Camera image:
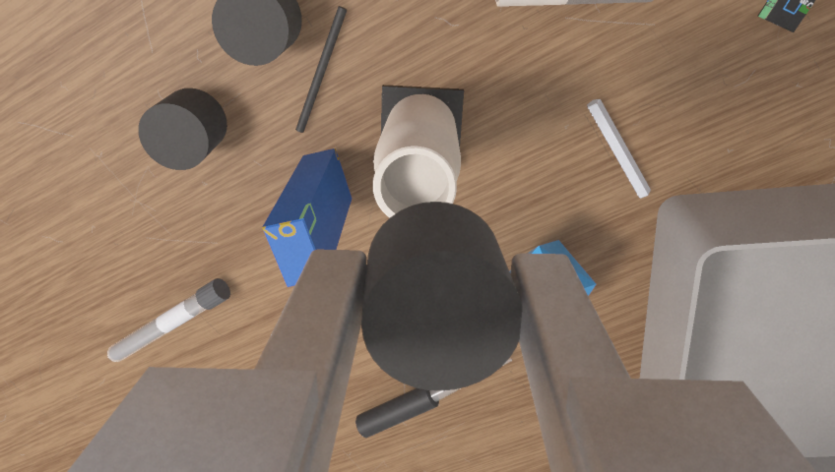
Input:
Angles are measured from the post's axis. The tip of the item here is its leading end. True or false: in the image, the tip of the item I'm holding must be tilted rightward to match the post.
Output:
True
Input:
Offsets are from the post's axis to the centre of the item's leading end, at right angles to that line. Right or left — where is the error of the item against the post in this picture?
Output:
Right
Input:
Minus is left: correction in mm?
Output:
-6 mm
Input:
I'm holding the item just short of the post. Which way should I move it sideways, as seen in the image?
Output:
Left.
